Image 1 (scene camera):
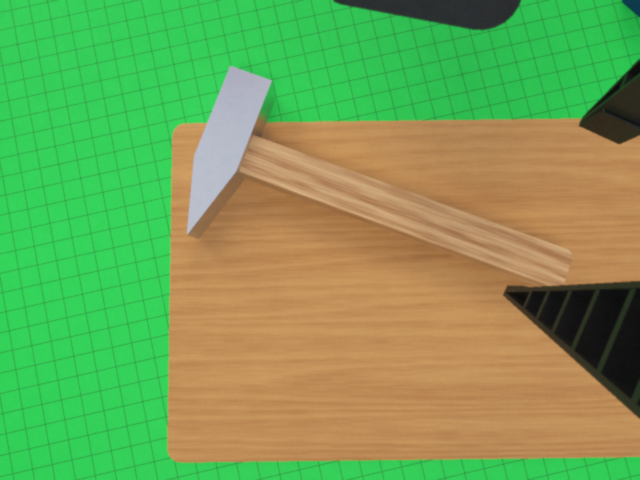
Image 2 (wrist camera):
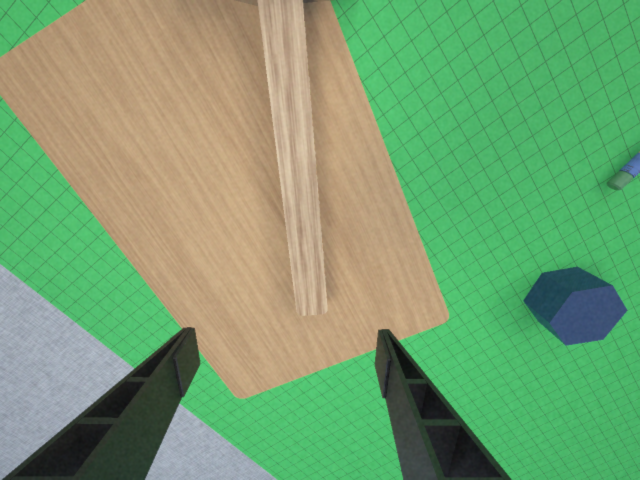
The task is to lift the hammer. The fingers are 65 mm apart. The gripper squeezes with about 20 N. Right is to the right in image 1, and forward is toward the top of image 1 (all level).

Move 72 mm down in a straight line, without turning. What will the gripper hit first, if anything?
Nothing
